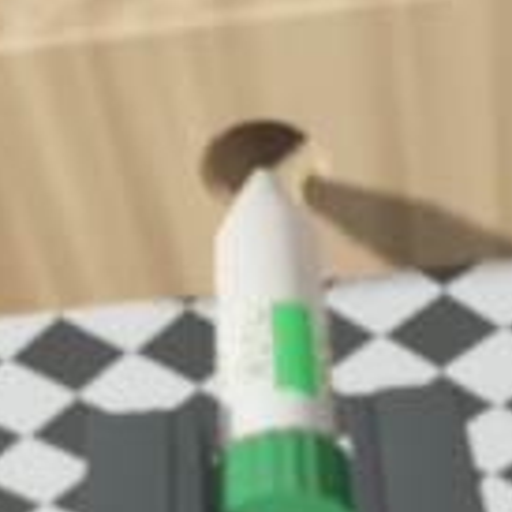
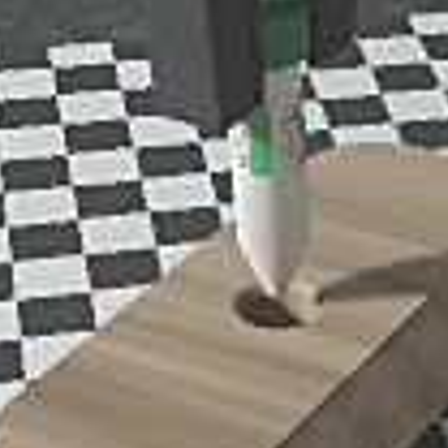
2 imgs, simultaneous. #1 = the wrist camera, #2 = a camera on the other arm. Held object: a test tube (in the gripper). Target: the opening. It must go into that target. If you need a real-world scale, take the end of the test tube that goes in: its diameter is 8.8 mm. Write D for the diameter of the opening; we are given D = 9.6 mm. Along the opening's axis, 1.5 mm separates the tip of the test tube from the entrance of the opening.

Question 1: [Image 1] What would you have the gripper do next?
It's lined up and straight, so push it straight in.
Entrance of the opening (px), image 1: [264, 168]
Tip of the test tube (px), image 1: [264, 179]
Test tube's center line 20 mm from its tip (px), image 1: [274, 351]
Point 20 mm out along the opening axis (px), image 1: [274, 339]
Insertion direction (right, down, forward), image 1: [-0.07, -0.78, 0.62]
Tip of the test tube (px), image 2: [277, 293]
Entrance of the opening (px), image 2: [278, 303]
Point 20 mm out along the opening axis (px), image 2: [270, 157]
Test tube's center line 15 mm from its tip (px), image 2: [270, 184]
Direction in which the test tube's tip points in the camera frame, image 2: [-0.02, 0.79, 0.62]
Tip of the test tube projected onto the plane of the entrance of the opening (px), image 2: [278, 303]
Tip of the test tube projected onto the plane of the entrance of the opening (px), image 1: [263, 167]

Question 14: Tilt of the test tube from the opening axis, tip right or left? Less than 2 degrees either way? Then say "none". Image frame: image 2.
none
